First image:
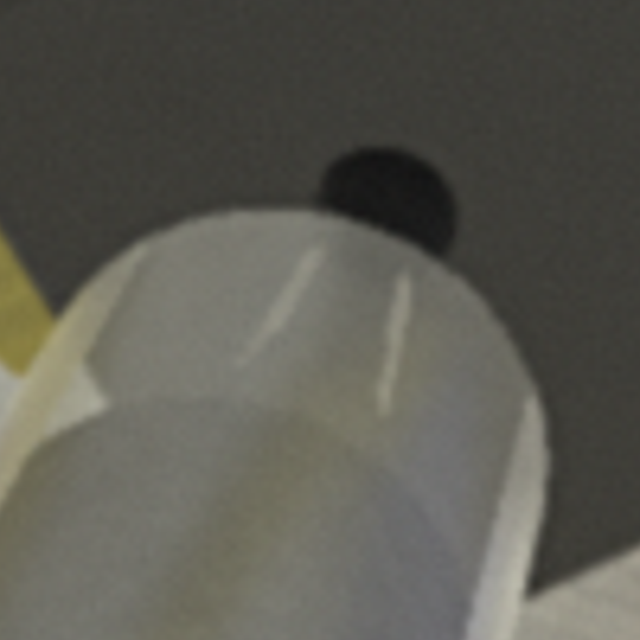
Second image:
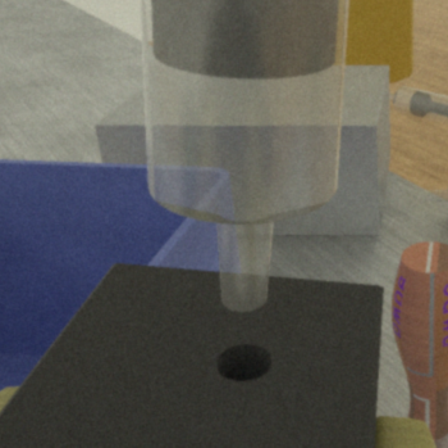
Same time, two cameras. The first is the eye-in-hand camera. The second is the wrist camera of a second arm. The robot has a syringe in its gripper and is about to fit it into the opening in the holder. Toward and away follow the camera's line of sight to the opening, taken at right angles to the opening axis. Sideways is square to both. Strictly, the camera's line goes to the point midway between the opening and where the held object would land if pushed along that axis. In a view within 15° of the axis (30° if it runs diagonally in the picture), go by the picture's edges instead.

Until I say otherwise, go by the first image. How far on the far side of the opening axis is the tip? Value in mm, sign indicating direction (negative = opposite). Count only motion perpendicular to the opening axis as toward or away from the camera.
-0.1
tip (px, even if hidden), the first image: (351, 294)
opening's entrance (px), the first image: (383, 216)
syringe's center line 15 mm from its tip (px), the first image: (279, 470)
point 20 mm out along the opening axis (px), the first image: (295, 432)
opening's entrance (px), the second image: (244, 362)
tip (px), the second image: (244, 298)
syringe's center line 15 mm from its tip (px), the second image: (245, 168)
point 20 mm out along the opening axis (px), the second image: (246, 197)
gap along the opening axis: 8.2 mm
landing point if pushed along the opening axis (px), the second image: (243, 362)
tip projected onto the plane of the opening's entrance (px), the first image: (384, 213)
